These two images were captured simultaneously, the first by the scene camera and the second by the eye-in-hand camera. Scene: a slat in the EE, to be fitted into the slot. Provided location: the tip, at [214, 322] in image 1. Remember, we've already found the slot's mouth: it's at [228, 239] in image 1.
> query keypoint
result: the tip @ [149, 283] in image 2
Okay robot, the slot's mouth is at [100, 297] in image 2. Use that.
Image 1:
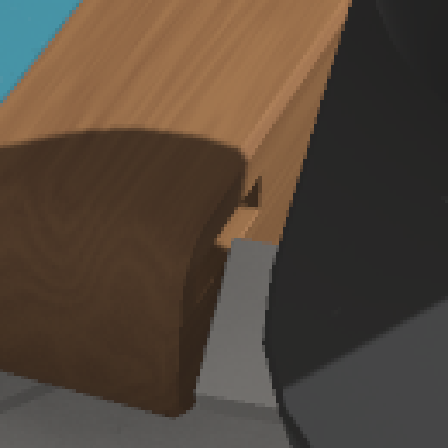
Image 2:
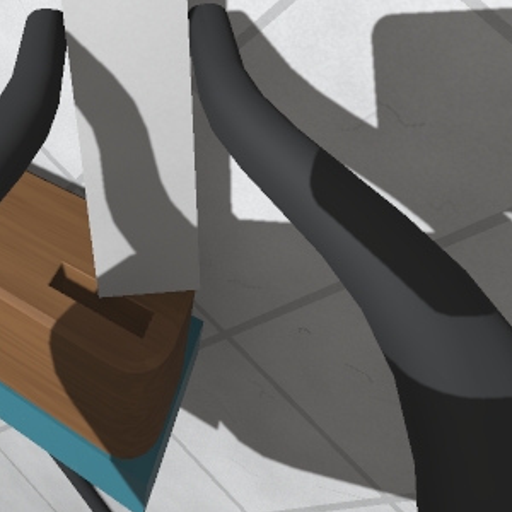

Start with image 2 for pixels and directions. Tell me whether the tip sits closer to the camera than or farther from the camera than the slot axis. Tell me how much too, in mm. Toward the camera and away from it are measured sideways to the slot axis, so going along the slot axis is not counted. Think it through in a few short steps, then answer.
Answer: Image 2: tip at [149, 283], slot at [100, 297]
Image 1: tip at [214, 322], slot at [228, 239]
Let g be the gap along the axis, d the offset away from image 2's camera, and s the offset to the right in image 2
s ≈ 10.9 mm
In image 2 it looks 3.0 mm out along the axis: 0.53 g + 0.85 d - 0.06 s = 3.0
In image 1 it looks 0.9 mm out along the axis: 0.96 g + 0.24 d - 0.14 s = 0.9
Solving: g = 1.7 mm, d = 3.2 mm
=> 3.2 mm farther
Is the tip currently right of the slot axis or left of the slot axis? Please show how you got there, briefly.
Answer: Tip at [149, 283], slot at [100, 297]
Gap along the axis ≈ 1.8 mm
Pushed straight in, it lands at [148, 288]
Its miss has a component of 47.4 px right
Scale that way ≈ 4.36 px/mm
Offset = 47.4 / 4.36 = 10.9 mm
=> Right
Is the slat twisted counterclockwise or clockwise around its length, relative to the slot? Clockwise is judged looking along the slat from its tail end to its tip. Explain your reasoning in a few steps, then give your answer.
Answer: Across its tip, its midline runs from [99, 287] to [198, 279]
Matched to the slot, that would run from [105, 265] to [196, 302]
So it's rolled about 27° counterclockwise
=> Counterclockwise
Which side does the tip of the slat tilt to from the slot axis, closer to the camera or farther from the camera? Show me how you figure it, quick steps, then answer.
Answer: If it were straight, the slat would be seen about 33° from end-on
It's seen about 37° from end-on
Its tail end leans 37 - 33 = 4° farther from the camera, so its tip points closer to the camera
=> Closer
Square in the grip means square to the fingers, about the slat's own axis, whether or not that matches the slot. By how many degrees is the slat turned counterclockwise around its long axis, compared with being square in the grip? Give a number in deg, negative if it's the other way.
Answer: 0
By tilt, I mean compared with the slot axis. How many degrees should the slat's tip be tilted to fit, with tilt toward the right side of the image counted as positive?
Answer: -8°
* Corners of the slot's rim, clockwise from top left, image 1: [262, 173], [260, 209], [194, 307], [196, 270]
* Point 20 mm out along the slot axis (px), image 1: [370, 276]
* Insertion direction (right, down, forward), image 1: [-0.93, -0.20, 0.30]
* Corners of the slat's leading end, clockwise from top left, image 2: [99, 277], [197, 269], [200, 290], [98, 298]
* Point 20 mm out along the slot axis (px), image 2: [103, 237]
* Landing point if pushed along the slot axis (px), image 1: [202, 319]
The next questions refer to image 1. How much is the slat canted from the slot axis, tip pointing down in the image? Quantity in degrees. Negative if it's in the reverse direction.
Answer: 5
